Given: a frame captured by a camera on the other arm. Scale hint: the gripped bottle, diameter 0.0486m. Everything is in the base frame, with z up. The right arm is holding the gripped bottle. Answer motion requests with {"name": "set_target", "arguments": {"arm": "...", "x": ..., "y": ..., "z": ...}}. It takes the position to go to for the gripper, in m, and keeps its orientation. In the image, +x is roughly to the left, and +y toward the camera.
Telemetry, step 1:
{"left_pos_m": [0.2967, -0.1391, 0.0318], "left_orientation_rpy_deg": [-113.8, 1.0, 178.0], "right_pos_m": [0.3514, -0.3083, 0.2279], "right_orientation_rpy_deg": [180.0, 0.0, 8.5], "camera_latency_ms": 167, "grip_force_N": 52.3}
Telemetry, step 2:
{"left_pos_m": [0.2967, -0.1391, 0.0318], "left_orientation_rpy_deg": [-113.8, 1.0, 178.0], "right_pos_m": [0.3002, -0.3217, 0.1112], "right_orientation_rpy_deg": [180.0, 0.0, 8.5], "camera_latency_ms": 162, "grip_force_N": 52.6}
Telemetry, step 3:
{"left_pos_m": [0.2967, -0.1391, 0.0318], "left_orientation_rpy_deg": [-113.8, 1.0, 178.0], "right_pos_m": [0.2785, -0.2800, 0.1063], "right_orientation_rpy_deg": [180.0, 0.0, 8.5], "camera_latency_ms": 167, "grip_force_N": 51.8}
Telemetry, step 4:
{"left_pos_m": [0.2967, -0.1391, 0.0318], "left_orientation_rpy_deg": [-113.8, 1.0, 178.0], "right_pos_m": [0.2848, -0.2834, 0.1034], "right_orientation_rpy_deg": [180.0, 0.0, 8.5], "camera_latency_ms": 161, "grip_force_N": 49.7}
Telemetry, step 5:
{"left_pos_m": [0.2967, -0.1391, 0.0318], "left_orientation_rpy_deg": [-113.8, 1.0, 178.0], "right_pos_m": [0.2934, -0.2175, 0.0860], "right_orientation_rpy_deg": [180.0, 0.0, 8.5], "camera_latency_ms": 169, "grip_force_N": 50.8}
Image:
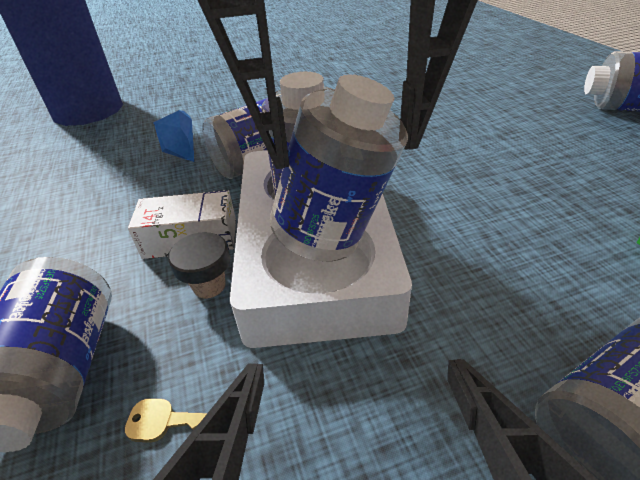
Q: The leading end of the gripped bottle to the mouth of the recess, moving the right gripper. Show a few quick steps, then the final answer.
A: Now at [0.2934, -0.2175, 0.0860]
Move by [-0.0014, 0.0063, -0.0092]
x: 0.2934 - 0.0014 = 0.2920
y: -0.2175 + 0.0063 = -0.2112
z: 0.0860 - 0.0092 = 0.0768
Answer: {"name": "set_target", "arguments": {"arm": "right", "x": 0.2920, "y": -0.2112, "z": 0.0768}}
